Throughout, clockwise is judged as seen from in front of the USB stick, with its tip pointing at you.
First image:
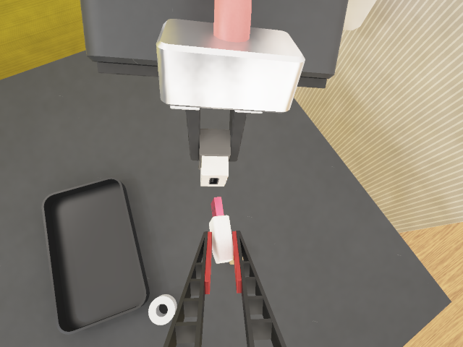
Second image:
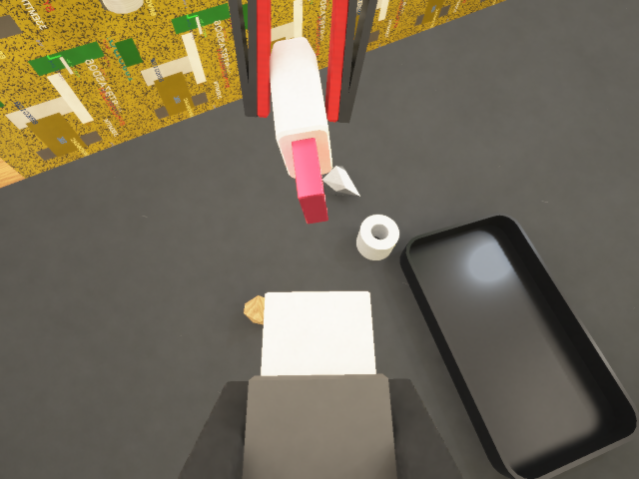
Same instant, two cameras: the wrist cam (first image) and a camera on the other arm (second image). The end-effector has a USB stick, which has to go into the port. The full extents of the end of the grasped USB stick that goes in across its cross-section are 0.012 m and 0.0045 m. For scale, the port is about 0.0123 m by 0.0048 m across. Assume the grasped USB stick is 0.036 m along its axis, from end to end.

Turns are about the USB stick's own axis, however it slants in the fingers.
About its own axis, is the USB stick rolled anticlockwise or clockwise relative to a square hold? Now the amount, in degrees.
11° anticlockwise
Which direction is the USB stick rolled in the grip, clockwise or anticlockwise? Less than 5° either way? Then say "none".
Anticlockwise
